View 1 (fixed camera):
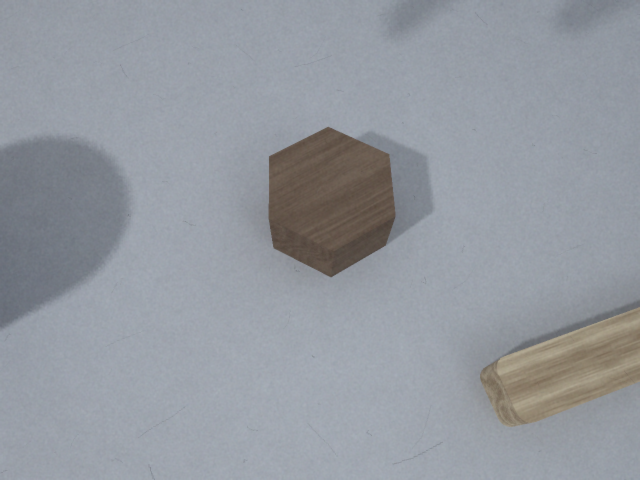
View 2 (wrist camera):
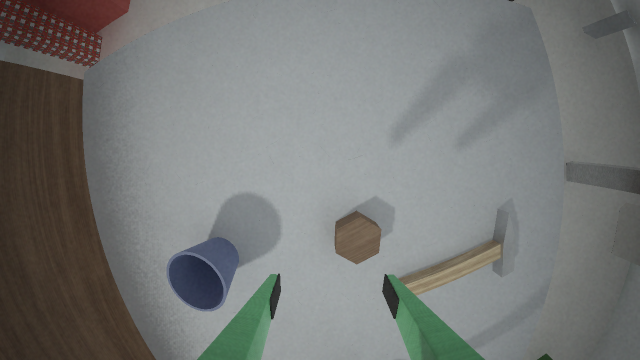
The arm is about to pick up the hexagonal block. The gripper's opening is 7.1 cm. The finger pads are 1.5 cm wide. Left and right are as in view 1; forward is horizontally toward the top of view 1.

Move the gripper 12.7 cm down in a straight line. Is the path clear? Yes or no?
No
